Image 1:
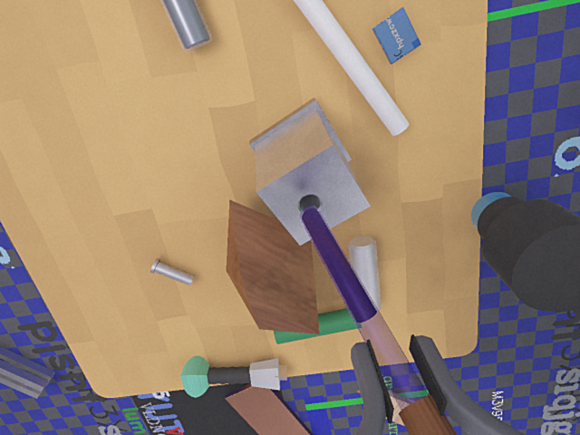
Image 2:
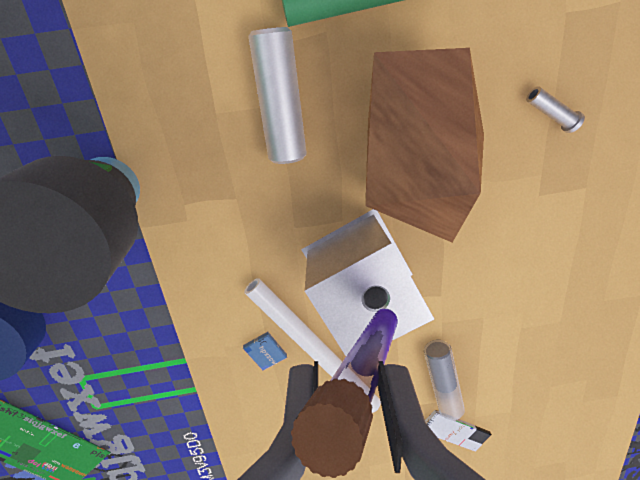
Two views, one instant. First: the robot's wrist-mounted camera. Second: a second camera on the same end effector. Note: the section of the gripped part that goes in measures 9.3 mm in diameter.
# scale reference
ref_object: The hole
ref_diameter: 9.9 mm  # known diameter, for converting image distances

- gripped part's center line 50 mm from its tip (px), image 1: (364, 313)
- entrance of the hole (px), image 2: (375, 298)
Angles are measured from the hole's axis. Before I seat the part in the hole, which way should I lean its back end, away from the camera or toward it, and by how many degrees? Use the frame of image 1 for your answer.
Toward the camera, by 18 degrees.
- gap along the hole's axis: 12 mm
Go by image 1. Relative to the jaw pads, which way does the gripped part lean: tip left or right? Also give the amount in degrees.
left, 15 deg
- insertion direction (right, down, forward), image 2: [-0.01, -0.27, 0.96]
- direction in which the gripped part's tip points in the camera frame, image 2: [0.26, -0.01, 0.97]
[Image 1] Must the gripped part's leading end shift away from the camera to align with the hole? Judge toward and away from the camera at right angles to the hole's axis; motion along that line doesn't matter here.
yes
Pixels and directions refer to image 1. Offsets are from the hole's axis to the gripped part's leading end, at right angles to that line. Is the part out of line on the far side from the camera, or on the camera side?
On the camera side, 4 mm.
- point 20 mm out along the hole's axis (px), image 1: (316, 229)
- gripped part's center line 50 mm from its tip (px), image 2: (366, 359)
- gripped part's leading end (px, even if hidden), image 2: (385, 320)
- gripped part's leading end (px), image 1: (308, 213)
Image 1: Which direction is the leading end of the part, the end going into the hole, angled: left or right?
left
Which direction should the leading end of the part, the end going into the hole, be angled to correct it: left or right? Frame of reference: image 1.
right
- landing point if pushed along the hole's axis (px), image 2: (380, 306)
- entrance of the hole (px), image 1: (310, 204)
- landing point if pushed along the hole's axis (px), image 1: (305, 199)
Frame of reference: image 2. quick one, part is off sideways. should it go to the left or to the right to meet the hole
to the left
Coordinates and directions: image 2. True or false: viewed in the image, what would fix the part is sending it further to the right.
False
